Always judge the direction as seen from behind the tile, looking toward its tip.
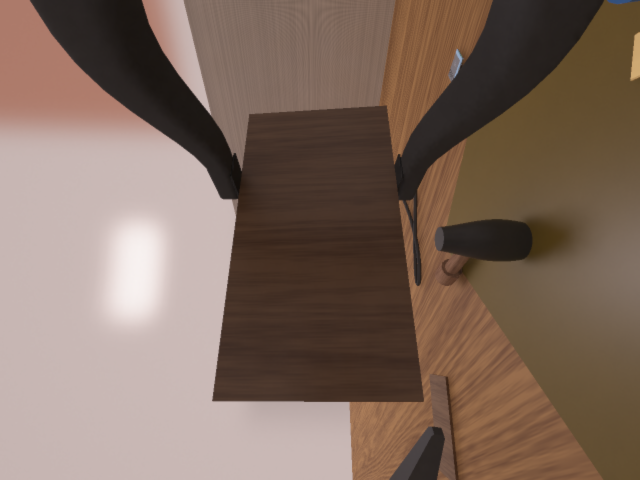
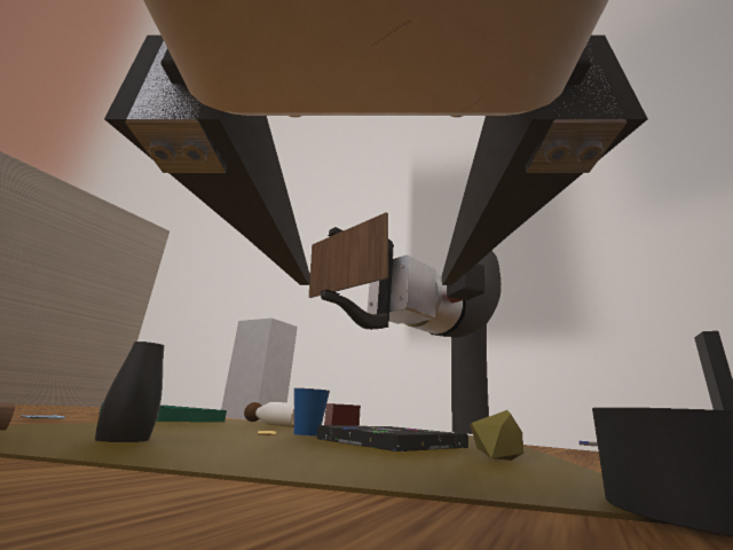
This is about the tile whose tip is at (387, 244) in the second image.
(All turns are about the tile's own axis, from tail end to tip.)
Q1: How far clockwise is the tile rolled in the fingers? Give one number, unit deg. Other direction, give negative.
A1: +5

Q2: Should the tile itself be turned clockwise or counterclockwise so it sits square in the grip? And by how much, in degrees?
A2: Counterclockwise, 5°
